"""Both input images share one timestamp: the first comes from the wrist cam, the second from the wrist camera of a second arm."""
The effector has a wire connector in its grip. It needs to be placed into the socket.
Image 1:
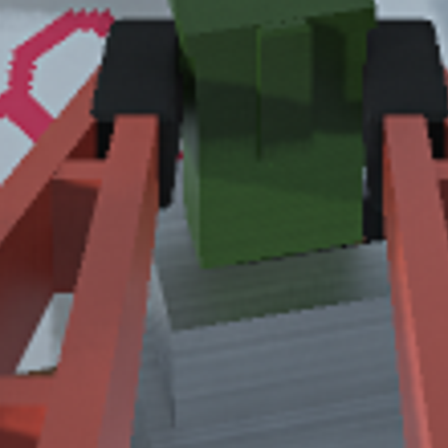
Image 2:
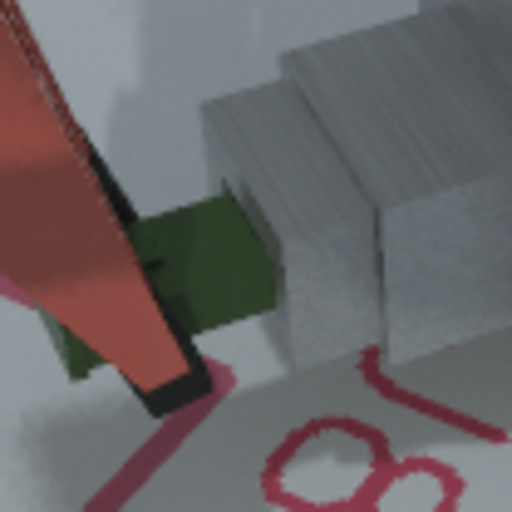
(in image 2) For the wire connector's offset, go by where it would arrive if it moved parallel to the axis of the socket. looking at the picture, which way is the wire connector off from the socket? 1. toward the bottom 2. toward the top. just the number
1
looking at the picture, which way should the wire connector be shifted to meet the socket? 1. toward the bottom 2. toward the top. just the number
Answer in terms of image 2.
2
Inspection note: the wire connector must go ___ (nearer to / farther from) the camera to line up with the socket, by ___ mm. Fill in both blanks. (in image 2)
Farther from, 2.6 mm
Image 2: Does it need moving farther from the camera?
Yes.
